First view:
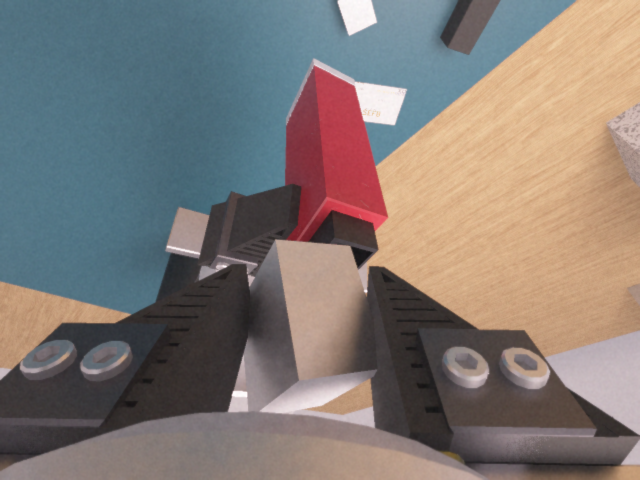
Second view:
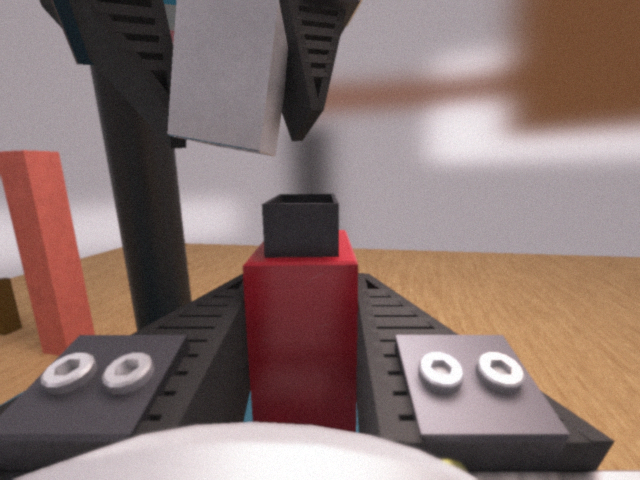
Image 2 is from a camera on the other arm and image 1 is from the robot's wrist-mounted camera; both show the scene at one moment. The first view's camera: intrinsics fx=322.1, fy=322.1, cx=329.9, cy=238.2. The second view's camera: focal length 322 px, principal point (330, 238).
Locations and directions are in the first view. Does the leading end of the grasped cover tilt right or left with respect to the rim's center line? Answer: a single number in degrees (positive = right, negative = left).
-9
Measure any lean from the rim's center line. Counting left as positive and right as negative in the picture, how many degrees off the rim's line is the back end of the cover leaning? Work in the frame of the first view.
-9°
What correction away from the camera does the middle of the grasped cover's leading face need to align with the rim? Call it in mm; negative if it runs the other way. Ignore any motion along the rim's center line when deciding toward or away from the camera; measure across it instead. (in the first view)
16.2
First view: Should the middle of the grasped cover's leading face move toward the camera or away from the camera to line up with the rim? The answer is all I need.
away
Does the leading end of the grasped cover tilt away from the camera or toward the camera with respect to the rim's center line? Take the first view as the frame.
toward
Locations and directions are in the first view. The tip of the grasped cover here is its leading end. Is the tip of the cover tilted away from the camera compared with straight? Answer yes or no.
no
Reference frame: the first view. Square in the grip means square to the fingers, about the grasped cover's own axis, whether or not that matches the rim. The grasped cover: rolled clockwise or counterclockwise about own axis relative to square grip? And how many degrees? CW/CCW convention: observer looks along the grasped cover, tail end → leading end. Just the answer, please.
clockwise, 27°
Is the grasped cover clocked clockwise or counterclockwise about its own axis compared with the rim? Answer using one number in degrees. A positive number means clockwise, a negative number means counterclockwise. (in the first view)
-2
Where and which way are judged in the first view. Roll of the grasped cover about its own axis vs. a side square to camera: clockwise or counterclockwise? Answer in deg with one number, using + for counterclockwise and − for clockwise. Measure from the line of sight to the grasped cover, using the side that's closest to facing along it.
-26
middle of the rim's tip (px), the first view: (335, 268)
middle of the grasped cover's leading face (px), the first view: (290, 276)
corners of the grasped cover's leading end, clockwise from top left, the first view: (275, 238), (349, 245), (301, 302), (239, 303)
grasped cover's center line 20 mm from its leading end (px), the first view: (304, 349)
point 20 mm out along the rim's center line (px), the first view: (340, 323)
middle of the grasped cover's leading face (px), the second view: (232, 148)
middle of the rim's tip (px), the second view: (304, 197)
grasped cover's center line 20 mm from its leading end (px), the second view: (240, 68)
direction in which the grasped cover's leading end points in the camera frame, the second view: [-0.17, 0.96, 0.20]
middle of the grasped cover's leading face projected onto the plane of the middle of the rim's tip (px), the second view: (235, 195)
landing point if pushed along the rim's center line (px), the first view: (290, 240)
